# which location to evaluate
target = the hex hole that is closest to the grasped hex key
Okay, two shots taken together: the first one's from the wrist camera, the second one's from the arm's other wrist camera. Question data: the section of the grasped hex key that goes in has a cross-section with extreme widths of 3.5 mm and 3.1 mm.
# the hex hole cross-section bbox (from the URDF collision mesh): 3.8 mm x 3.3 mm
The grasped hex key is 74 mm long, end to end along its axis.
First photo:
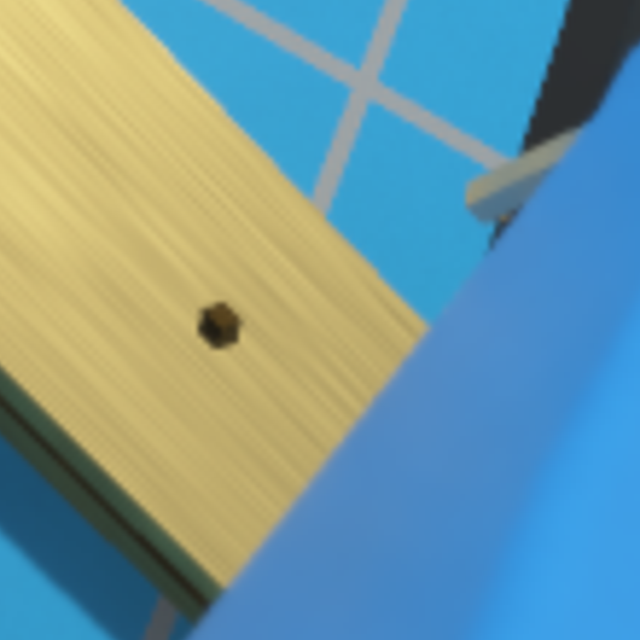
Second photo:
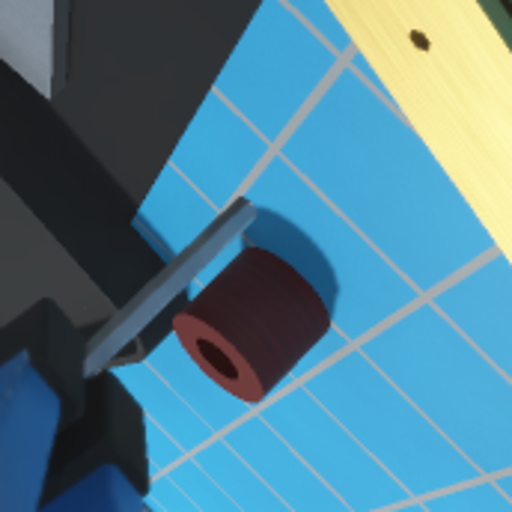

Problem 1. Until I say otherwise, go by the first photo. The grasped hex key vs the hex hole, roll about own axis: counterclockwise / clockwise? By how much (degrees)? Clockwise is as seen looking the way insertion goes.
Hard to tell from this view: somewhere between 22 deg clockwise and 11 deg counterclockwise. A closer look or another angle would help.
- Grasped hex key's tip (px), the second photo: [249, 205]
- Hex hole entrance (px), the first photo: [219, 325]
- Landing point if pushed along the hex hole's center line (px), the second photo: [419, 40]
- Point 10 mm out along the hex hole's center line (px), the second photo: [372, 86]
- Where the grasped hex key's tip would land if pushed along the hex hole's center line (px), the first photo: [219, 326]
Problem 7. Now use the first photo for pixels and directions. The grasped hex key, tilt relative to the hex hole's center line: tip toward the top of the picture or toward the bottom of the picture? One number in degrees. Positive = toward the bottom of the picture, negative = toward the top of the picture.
0
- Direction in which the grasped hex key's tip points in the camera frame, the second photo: [0.69, -0.65, 0.32]
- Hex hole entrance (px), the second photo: [419, 40]
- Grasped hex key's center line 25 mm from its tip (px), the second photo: [109, 340]
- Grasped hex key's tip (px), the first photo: [483, 201]
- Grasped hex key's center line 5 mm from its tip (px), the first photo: [527, 180]
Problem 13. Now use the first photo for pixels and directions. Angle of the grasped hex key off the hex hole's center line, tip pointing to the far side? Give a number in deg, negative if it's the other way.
0
